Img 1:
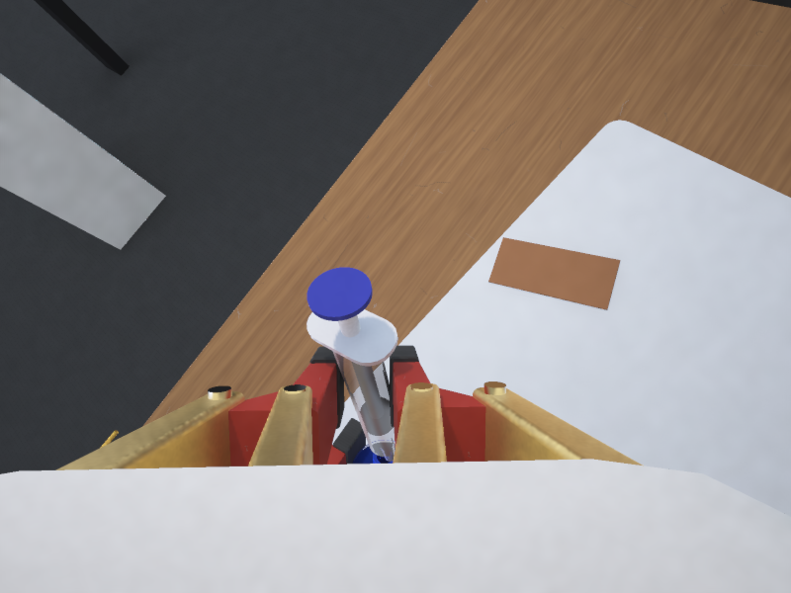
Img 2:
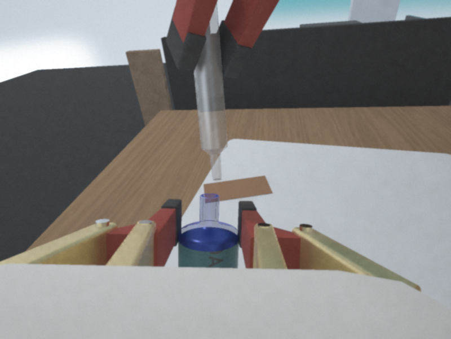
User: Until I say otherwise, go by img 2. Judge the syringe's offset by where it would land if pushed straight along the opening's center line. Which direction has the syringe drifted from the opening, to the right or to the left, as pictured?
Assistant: It has drifted to the right.
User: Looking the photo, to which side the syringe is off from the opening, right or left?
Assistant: Right
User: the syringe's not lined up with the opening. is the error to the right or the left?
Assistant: to the right
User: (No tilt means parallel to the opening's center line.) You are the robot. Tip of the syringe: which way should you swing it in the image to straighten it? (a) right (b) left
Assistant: b
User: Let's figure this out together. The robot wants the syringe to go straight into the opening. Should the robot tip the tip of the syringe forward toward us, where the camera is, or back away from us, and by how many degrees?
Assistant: Forward toward us, 4 degrees.
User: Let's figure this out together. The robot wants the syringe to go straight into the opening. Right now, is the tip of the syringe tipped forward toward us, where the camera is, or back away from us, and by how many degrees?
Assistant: Back away from us, 4 degrees.
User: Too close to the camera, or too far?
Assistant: Too close.
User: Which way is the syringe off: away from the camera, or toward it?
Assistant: toward
